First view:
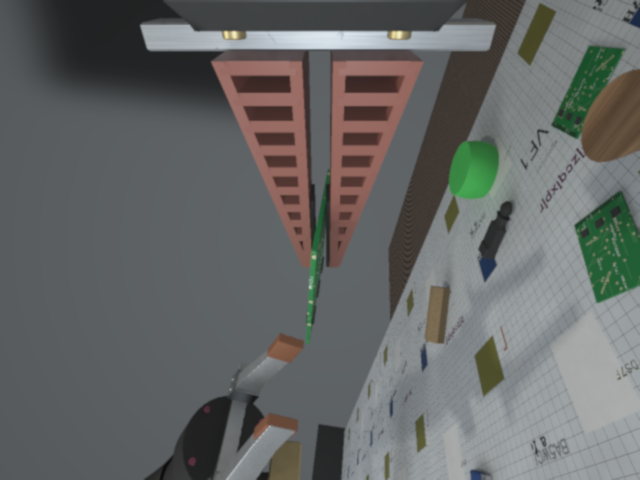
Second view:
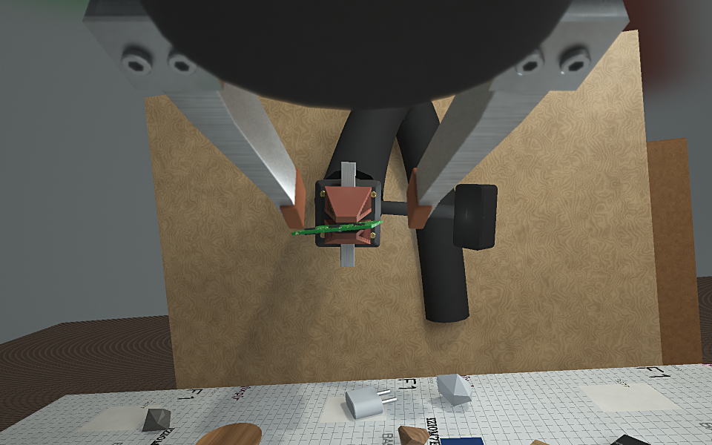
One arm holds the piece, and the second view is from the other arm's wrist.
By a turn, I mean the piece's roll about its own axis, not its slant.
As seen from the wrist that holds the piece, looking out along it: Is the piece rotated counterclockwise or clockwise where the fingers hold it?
Clockwise
